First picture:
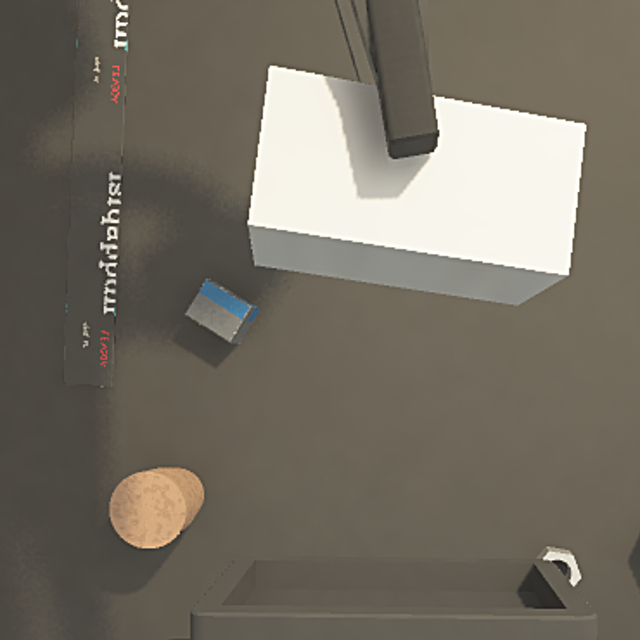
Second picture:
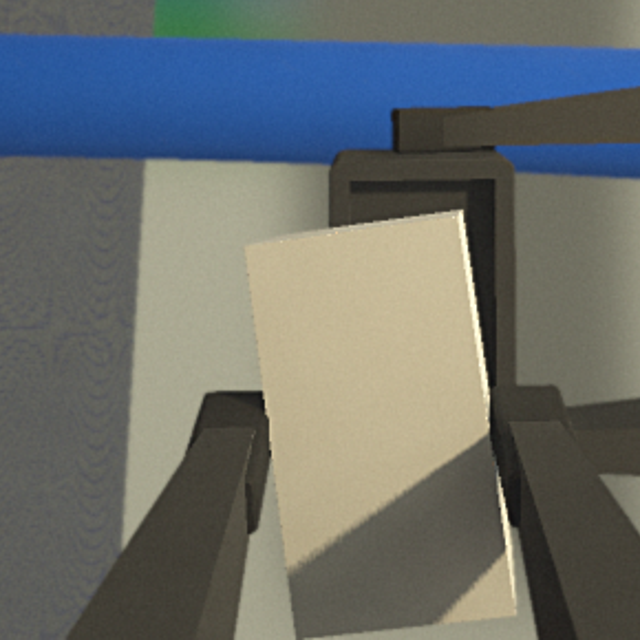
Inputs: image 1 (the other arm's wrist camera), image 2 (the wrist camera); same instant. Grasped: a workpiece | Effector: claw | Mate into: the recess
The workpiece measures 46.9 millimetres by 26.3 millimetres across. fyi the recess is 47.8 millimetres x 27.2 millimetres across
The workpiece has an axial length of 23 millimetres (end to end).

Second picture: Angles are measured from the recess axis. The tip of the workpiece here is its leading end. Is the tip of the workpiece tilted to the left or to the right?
The tip is tilted to the right.
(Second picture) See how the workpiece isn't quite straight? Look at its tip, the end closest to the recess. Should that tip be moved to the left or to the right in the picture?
Left
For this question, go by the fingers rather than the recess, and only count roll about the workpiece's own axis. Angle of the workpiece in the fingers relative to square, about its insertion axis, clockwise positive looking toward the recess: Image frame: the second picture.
-7°
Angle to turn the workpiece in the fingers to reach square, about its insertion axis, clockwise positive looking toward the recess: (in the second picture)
+7°
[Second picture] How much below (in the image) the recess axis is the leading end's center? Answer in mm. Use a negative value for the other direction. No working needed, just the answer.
-0.2
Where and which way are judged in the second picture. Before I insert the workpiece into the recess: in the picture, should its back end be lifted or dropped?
Dropped
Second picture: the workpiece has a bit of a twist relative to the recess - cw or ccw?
ccw
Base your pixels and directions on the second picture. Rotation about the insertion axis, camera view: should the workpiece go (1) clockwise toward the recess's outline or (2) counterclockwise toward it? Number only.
1
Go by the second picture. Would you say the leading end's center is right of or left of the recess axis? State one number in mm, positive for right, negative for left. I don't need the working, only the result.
-6.4
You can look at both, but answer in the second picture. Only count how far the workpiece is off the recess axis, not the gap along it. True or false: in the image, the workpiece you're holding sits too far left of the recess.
True
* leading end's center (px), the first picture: x=399, y=269
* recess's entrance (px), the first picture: x=394, y=581
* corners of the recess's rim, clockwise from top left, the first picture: x=254, y=560, x=534, y=563, x=567, y=608, x=220, y=605
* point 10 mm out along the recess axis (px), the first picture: x=395, y=517
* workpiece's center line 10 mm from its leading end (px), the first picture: x=407, y=208
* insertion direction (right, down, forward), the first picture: [-0.01, 1.00, 0.05]
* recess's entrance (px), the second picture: x=423, y=306
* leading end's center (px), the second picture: x=394, y=387
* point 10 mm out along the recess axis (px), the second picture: x=426, y=320
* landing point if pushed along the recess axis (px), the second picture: x=389, y=305
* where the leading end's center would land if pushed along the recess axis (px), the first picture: x=396, y=572
